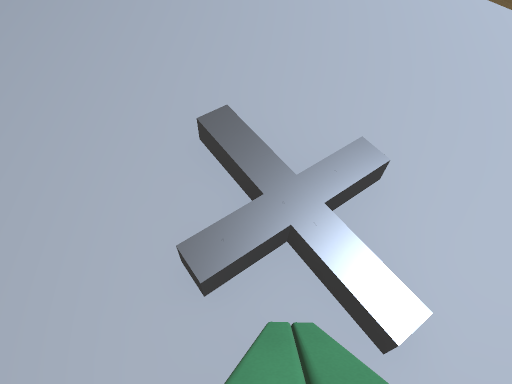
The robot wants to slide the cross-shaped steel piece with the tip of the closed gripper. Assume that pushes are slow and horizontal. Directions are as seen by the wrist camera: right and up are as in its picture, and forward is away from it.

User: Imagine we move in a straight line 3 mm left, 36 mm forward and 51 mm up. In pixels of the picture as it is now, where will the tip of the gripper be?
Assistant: [273, 176]

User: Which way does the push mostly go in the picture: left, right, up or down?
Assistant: up

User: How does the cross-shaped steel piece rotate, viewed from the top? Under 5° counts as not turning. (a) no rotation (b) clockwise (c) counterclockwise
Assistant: b
